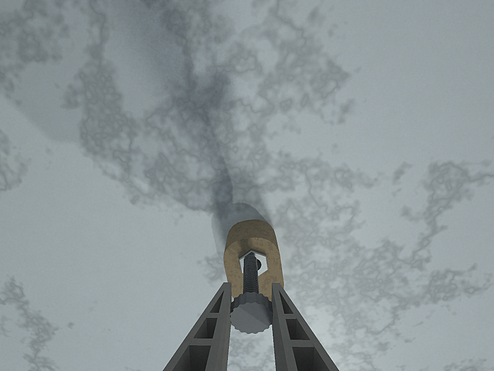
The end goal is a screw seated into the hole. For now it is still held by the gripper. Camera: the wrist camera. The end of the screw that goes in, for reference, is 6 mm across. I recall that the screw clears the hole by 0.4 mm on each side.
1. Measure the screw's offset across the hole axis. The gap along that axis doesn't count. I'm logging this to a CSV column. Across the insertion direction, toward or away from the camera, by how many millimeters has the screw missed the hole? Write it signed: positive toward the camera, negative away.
3
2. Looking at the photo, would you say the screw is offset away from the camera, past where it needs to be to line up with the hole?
No
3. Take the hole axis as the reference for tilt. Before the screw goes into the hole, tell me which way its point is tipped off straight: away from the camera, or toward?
Toward
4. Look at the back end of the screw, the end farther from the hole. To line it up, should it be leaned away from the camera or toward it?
Toward it
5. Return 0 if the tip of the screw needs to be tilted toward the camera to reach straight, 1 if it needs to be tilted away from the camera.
1
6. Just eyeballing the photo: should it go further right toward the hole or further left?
It should go further right.
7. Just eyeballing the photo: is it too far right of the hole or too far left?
It's too far left.
